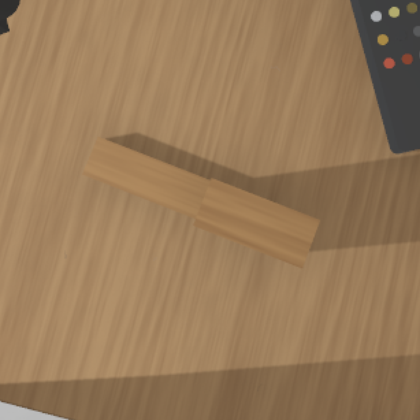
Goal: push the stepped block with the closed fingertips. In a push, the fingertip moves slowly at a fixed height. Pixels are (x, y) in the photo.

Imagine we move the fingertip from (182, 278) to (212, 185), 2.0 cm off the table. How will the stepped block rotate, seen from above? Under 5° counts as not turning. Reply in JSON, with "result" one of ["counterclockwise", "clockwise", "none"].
{"result": "clockwise"}
